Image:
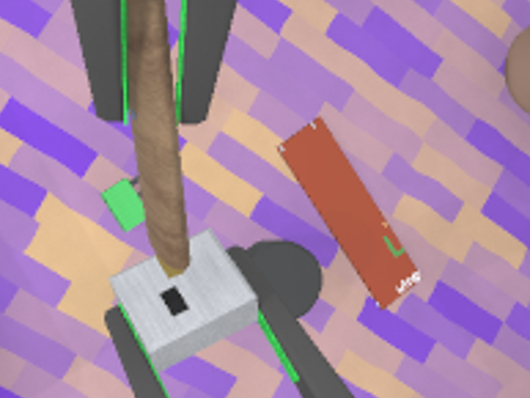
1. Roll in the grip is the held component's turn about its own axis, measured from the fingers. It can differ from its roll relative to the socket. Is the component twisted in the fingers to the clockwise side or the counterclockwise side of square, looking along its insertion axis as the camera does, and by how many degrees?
the counterclockwise side, 21.8 degrees

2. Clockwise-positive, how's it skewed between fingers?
-21.8°

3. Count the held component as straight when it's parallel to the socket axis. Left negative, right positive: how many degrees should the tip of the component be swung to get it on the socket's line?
4.2°

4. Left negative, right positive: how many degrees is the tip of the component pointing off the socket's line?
-4.2°

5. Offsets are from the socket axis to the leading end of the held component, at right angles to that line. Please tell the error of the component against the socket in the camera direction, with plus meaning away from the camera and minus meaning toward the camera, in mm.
-2.8 mm

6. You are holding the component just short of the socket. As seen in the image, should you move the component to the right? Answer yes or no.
No

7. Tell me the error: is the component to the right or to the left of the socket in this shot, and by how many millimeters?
To the right, 1.2 millimeters

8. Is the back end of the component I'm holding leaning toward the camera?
No.
